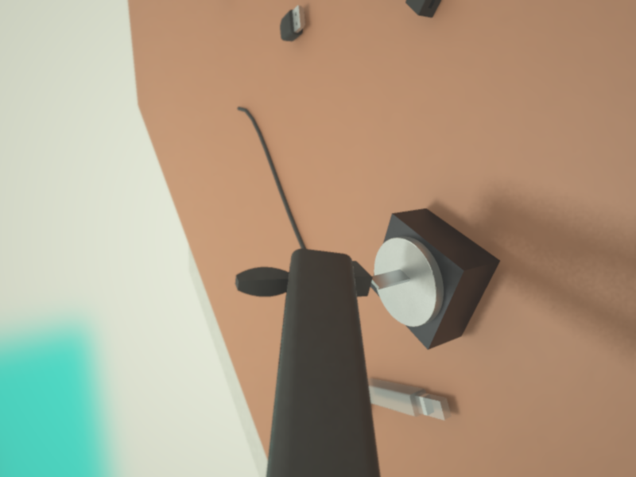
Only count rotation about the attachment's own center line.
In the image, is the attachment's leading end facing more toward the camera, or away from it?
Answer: Away
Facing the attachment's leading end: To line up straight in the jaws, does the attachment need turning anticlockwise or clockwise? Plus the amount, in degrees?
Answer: Anticlockwise, 10 degrees
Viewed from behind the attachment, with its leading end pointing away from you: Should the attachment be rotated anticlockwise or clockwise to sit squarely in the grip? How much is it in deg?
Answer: Clockwise, 10 degrees
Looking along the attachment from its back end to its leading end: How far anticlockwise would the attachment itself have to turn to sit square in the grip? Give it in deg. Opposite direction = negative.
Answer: -10
